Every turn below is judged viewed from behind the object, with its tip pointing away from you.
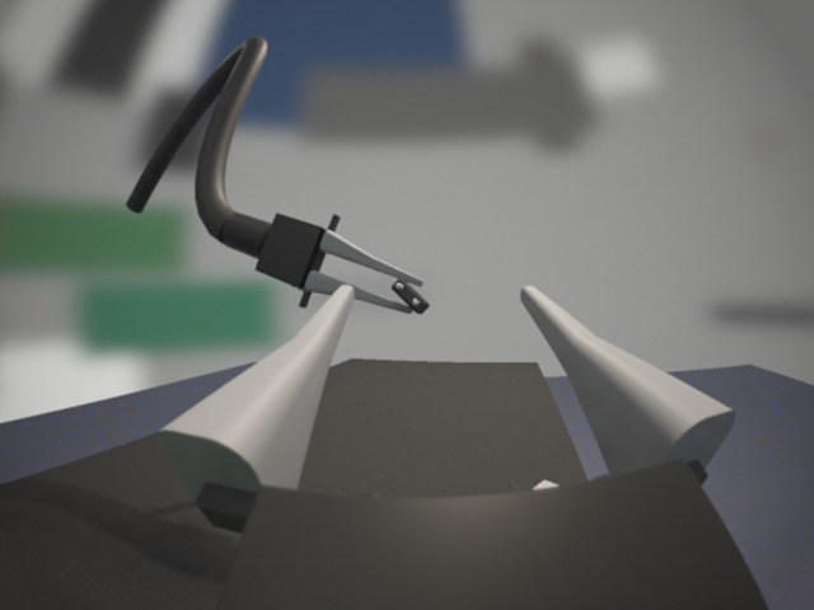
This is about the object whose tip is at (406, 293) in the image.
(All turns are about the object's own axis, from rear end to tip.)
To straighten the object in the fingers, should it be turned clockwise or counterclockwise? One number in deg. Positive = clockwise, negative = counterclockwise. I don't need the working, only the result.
23.3
